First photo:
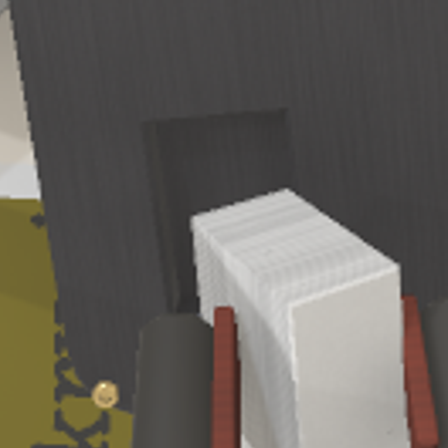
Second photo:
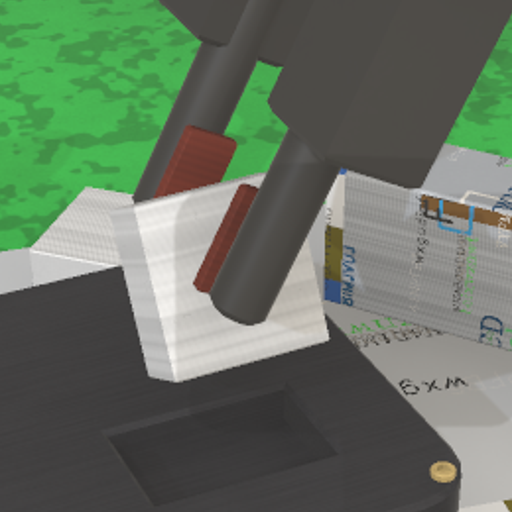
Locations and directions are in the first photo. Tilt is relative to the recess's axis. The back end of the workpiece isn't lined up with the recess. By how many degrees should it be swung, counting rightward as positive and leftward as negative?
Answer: -28°
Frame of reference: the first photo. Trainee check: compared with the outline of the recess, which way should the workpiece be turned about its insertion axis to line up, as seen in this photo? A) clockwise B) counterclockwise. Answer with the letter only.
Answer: B
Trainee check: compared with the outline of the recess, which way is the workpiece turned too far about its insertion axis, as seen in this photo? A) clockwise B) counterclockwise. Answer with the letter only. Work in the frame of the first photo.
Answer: A
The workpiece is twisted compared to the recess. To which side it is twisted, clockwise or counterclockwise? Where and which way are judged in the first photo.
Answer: Clockwise
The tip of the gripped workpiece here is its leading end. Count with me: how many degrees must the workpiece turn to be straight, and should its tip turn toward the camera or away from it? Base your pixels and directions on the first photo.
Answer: 8 degrees, toward the camera.
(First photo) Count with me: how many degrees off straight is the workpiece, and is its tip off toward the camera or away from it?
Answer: 8 degrees, away from the camera.
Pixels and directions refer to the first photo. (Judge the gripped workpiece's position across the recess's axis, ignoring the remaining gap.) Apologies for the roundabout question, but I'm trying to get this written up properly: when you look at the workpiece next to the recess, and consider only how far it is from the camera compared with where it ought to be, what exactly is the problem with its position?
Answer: It's too far from the camera
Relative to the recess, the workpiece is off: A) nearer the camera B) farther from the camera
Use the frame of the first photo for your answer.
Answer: B
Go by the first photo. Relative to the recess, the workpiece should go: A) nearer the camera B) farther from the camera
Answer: A
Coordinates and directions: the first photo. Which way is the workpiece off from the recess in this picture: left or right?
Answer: right
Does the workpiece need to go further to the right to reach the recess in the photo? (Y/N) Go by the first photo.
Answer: N
